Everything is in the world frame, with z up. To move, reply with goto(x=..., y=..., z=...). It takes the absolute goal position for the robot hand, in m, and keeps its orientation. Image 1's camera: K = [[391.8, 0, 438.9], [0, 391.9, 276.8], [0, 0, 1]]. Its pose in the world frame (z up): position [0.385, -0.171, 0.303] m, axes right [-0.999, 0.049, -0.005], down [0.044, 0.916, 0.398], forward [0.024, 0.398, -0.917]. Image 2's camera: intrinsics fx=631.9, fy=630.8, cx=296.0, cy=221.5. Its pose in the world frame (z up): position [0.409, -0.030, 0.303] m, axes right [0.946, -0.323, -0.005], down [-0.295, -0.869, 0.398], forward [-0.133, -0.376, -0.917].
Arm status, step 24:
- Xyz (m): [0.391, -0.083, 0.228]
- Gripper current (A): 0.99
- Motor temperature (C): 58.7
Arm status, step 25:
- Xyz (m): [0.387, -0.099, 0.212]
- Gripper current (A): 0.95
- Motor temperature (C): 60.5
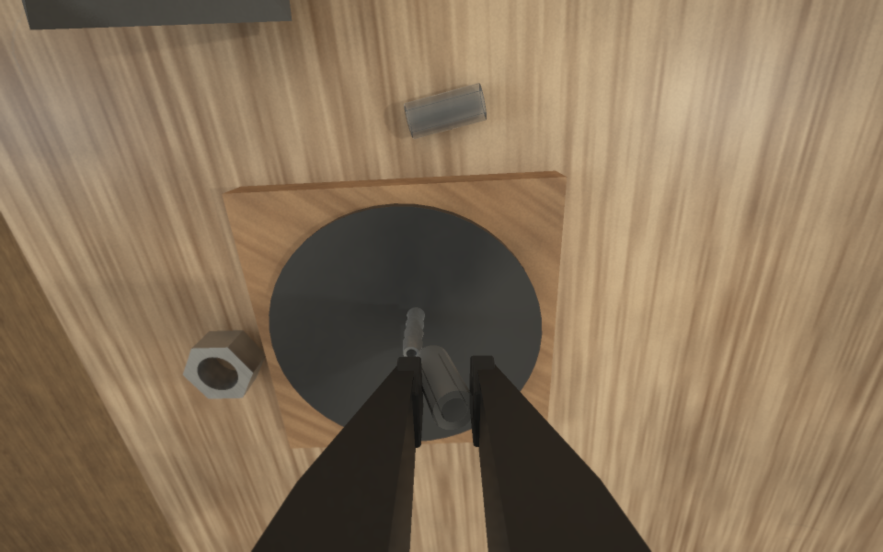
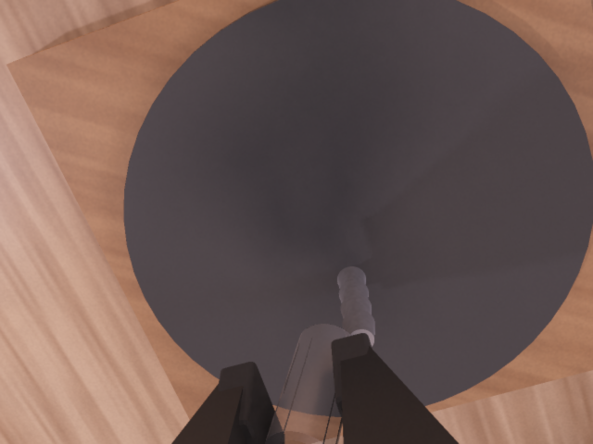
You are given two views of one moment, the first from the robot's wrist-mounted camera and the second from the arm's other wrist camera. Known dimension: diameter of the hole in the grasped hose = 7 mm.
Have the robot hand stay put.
goto(x=0.387, y=-0.099, z=0.212)

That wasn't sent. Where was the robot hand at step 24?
[0.391, -0.083, 0.228]

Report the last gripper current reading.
0.95 A
